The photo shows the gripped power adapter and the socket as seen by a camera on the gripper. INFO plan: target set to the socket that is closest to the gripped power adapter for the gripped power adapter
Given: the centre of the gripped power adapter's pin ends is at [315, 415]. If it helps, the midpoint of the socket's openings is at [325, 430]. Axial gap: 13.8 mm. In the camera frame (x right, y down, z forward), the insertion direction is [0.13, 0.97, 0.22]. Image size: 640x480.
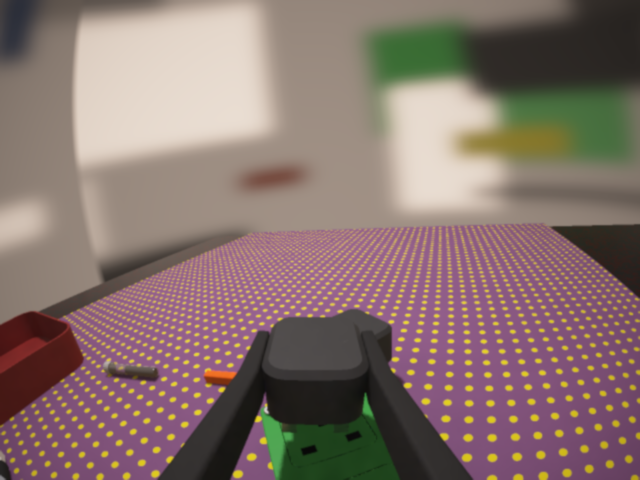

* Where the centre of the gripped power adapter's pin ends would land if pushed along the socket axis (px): [318, 432]
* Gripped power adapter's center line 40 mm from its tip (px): [315, 347]
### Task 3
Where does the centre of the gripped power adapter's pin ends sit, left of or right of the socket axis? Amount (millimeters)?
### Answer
Left, 3 mm
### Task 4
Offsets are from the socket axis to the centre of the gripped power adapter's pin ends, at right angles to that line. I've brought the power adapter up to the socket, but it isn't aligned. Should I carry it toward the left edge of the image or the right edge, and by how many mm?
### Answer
The right edge, 3 mm
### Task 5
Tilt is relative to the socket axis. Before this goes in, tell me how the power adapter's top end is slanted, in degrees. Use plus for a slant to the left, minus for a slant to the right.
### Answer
-7.3°
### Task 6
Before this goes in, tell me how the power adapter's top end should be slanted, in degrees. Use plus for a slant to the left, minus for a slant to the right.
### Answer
+7.3°
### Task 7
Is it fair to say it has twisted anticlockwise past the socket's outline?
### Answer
No
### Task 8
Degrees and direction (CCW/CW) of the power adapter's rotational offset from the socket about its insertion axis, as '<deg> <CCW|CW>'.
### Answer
16.4 CW
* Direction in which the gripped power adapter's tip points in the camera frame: [0.00, 0.98, 0.21]
